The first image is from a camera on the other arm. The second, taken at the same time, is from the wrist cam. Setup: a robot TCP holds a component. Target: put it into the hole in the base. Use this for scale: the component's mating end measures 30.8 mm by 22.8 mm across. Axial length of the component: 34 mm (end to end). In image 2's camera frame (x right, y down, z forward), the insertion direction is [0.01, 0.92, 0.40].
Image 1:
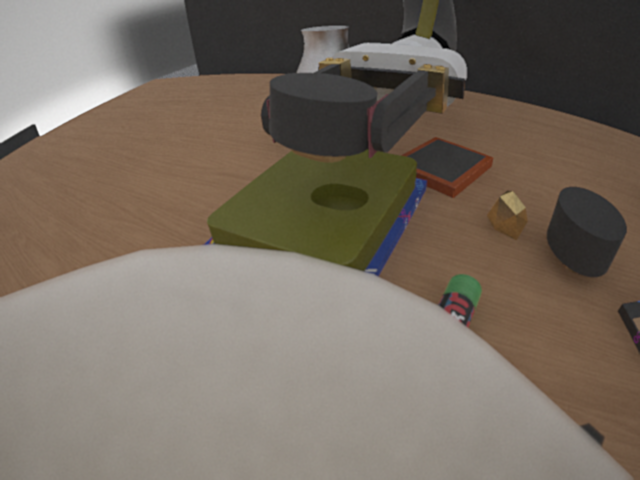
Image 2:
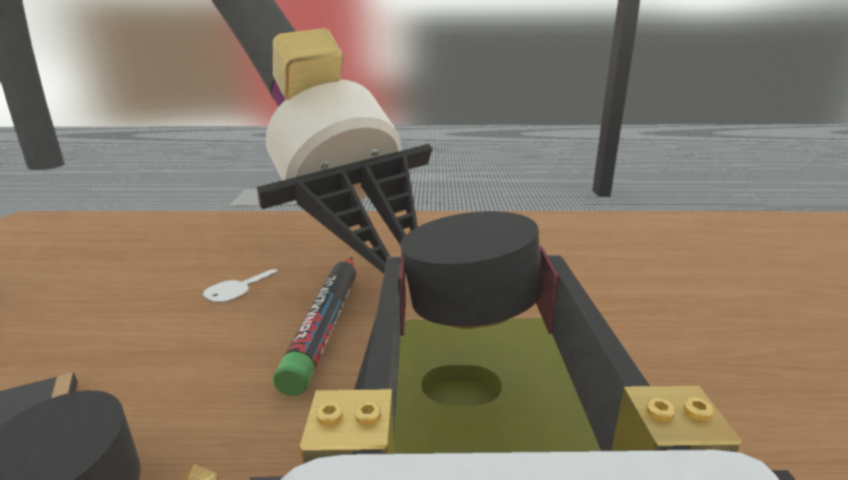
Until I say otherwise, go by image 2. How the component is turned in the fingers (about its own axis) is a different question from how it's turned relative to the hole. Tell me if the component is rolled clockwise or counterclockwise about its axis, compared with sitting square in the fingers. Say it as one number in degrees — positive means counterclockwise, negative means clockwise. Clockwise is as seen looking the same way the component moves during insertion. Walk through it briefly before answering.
Across its bottom, its midline runs from (442, 316) to (514, 306)
Square in the fingers, that would run from (442, 316) to (514, 306)
So it's rolled about 0°
So: 0
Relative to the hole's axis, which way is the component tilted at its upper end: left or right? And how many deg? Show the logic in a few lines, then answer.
Bottom at (478, 311)
30 mm back along its center line: (469, 243)
If it were straight, that would be at (481, 241)
The difference has a component of 11.7 px left
At about 2.71 px/mm, that's 11.7 / 2.71 = 4.3 mm
Its upper end leans asin(4.3 / 30) = 8° that way, so its bottom points right
So: 8° left
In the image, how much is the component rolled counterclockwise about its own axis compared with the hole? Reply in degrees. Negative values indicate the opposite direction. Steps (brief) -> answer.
Across its bottom, its midline runs from (442, 316) to (514, 306)
Matched to the hole, that would run from (442, 316) to (514, 306)
So it's rolled about 0°
So: 0
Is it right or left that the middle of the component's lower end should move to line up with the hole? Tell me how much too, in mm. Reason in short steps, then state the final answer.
Bottom at (478, 311), hole at (461, 384)
Gap along the axis ≈ 30.1 mm
Pushed straight in, it lands at (475, 372)
Its miss has a component of 13.7 px right
Scale that way ≈ 2.42 px/mm
Offset = 13.7 / 2.42 = 5.7 mm
So: 5.7 mm left
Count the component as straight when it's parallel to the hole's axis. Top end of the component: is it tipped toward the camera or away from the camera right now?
toward
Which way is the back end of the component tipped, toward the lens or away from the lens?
Toward the lens
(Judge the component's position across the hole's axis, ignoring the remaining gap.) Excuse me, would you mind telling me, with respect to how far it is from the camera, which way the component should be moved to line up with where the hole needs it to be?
Nearer the camera
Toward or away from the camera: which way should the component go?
Toward the camera
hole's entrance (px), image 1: (339, 196)
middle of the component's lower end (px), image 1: (318, 149)
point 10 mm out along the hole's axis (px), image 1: (338, 180)
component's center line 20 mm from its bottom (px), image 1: (321, 112)
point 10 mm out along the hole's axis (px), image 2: (462, 364)
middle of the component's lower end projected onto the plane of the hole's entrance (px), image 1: (322, 200)
